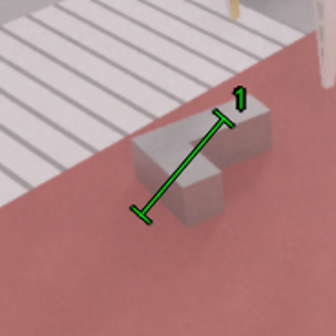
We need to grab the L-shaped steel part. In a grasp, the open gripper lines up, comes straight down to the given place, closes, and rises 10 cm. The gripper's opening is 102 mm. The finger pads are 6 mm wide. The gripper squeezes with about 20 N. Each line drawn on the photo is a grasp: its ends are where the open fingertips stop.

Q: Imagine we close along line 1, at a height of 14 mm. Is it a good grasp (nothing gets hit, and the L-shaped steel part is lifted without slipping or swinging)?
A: No
